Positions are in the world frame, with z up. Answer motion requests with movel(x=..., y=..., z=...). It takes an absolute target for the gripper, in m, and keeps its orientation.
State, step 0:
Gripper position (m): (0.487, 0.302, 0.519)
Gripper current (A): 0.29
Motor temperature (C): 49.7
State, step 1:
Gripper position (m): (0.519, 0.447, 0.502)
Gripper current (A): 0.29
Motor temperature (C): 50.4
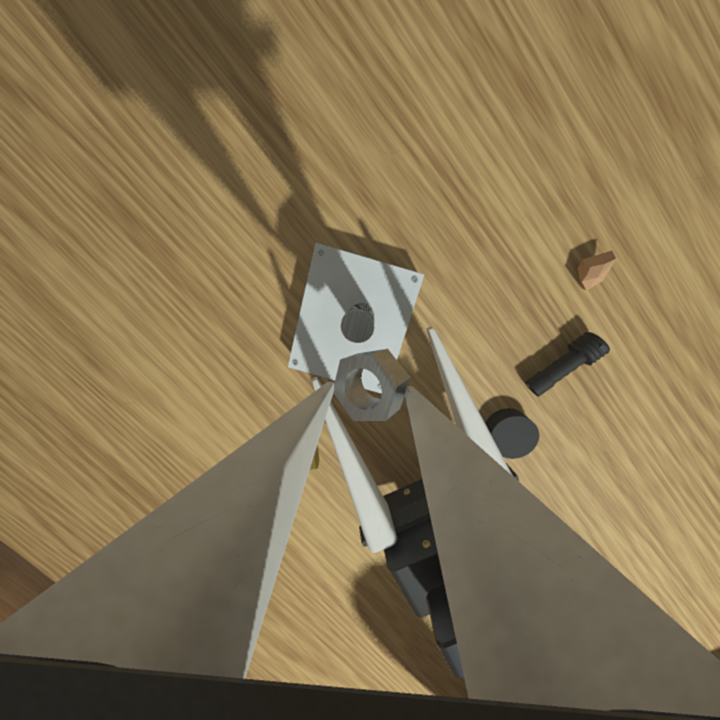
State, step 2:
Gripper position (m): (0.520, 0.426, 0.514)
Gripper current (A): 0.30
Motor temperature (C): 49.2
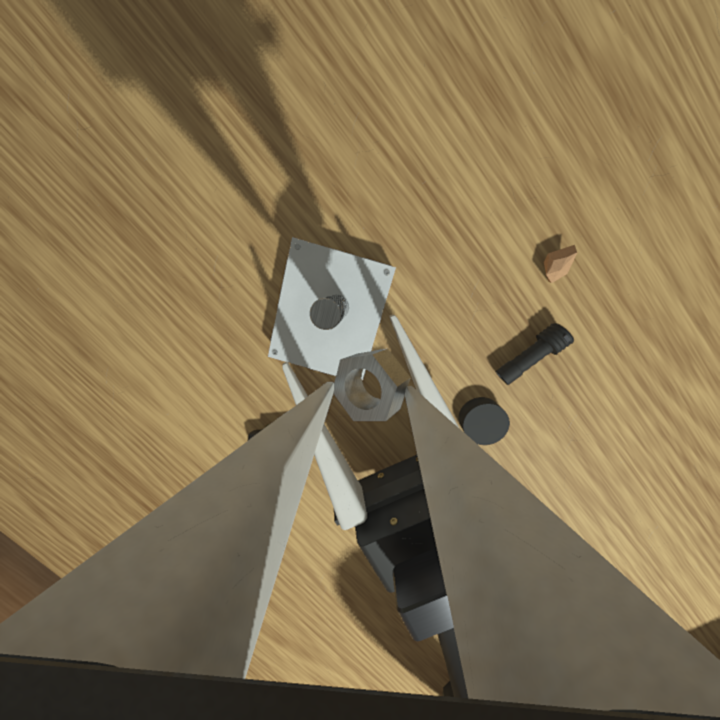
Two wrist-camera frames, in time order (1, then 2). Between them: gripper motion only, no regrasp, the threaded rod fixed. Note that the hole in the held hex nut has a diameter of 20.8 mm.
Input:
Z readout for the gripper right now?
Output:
0.514 m
